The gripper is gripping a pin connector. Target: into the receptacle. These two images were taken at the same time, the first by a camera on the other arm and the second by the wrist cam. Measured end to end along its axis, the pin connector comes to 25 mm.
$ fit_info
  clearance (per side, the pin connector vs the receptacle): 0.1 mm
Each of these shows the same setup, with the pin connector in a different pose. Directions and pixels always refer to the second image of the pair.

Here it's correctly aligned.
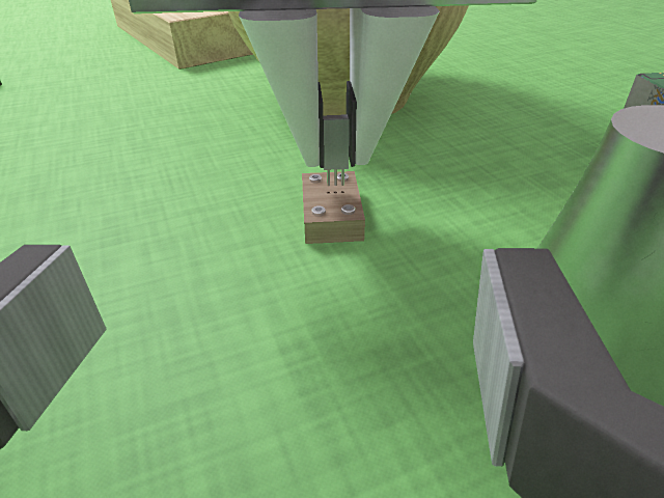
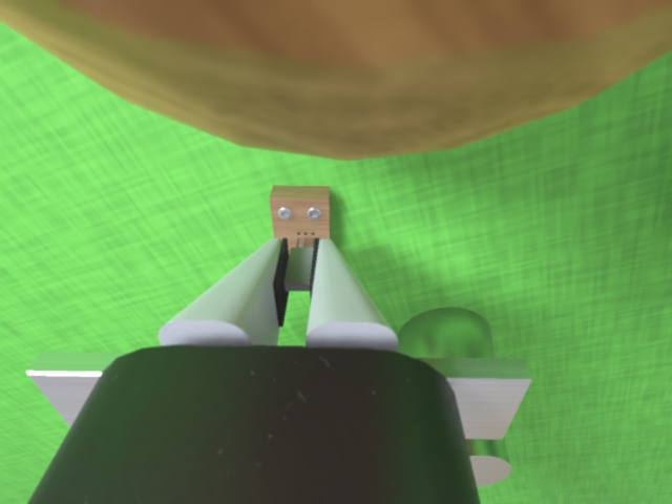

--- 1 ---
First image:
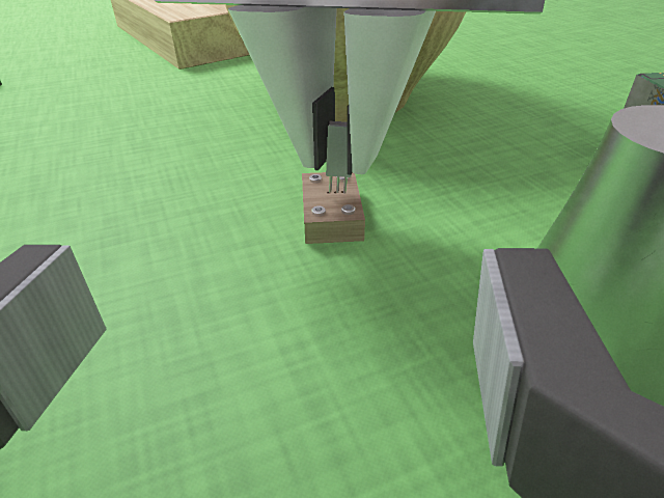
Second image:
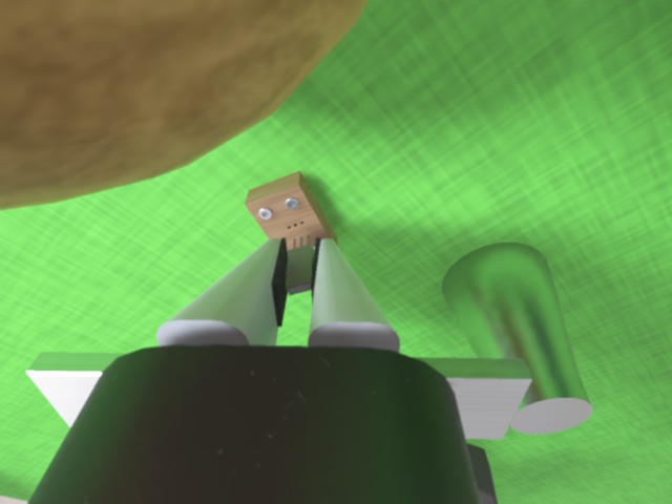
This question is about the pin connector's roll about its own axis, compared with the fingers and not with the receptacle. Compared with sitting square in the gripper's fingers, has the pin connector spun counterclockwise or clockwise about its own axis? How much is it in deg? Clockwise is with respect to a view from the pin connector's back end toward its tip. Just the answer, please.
17° counterclockwise
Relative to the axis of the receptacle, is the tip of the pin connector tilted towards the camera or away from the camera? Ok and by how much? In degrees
2° away
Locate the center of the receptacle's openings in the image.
(295, 225)

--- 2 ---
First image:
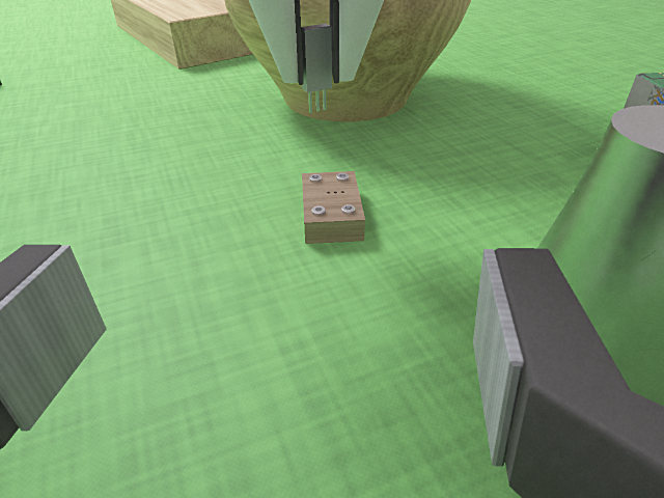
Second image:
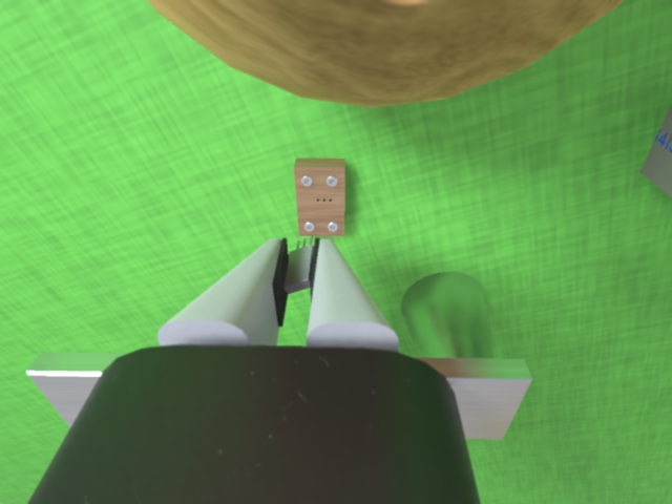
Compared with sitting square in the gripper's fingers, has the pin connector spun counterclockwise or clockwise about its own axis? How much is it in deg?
23° counterclockwise
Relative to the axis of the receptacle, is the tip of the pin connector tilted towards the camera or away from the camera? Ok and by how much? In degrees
0°
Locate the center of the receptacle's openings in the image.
(324, 200)

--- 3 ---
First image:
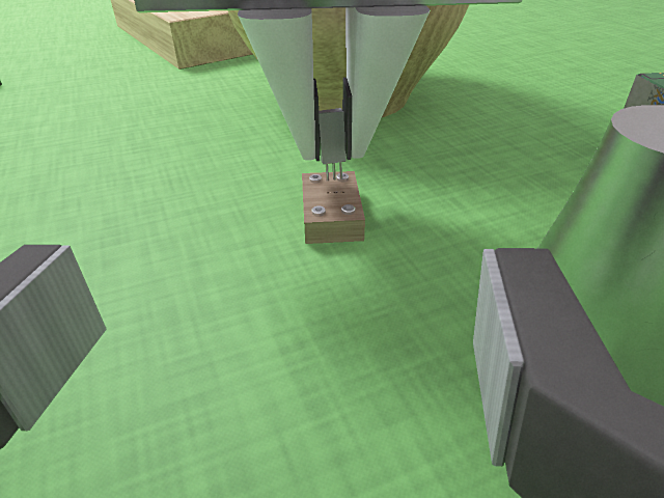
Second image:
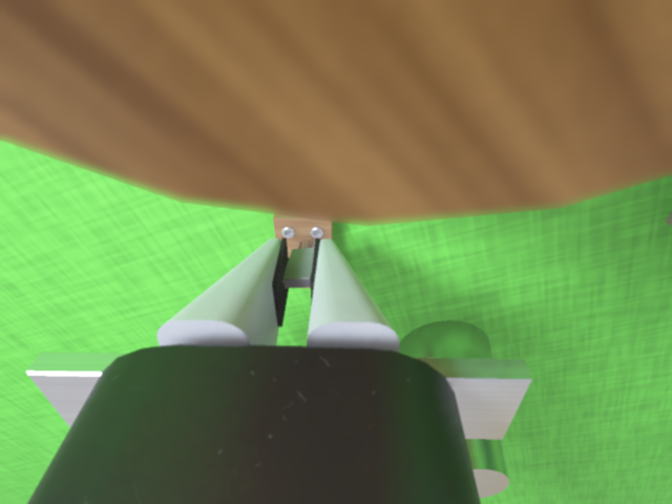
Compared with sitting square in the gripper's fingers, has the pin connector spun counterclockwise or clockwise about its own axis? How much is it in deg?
7° counterclockwise
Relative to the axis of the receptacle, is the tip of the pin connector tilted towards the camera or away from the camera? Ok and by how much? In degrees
6° away
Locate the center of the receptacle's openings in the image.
(309, 252)
